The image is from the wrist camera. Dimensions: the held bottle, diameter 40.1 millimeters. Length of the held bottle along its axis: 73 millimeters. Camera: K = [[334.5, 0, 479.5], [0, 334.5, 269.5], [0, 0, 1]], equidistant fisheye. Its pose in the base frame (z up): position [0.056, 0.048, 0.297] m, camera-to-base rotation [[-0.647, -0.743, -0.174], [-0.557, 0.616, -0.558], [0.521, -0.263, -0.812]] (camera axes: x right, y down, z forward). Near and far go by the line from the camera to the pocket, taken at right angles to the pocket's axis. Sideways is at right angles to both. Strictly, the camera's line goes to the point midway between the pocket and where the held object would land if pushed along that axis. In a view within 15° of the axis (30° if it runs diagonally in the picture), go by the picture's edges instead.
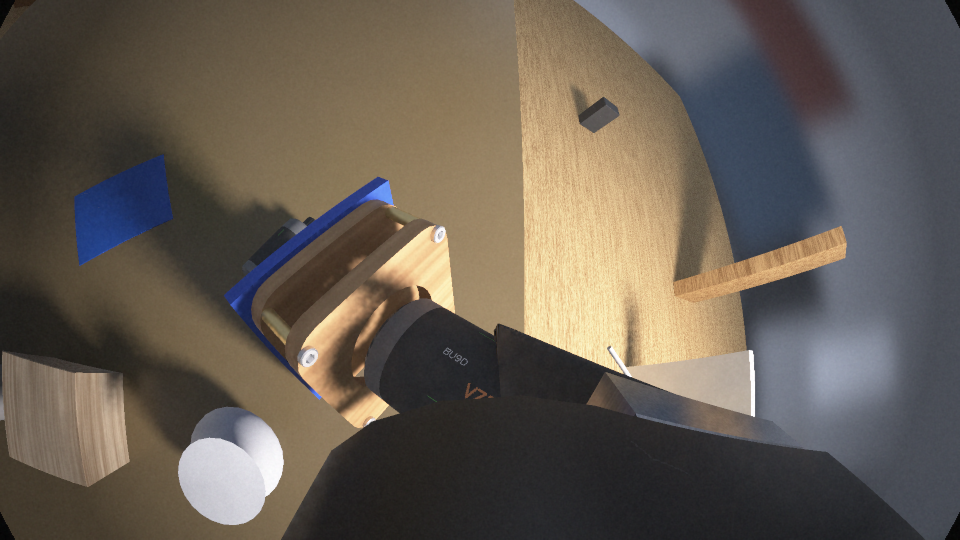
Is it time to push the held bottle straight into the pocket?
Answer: Yes. It's lined up and straight, so guide it straight in.
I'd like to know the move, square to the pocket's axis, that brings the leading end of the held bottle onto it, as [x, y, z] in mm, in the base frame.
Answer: [0.5, -0.6, 0.6]
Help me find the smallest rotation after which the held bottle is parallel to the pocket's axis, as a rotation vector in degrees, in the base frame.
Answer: [0, 0, 0]
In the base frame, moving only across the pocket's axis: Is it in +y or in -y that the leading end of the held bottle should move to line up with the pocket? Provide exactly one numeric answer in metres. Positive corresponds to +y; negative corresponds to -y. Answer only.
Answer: -0.001
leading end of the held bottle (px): [400, 344]
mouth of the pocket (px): [395, 338]
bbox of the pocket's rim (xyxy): [351, 286, 432, 386]
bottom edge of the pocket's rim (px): [363, 386]
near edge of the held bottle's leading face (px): [378, 329]
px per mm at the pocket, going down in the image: 2.7
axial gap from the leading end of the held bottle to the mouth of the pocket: 0.003 m
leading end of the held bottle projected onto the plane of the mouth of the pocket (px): [394, 340]
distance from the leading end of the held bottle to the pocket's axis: 0.001 m
